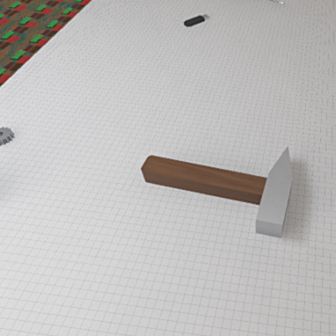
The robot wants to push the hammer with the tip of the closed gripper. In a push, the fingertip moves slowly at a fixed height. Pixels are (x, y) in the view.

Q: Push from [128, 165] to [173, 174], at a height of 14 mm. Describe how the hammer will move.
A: It slides along with almost no turn.

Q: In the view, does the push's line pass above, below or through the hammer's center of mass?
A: Through it

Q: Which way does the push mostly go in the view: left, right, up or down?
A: right
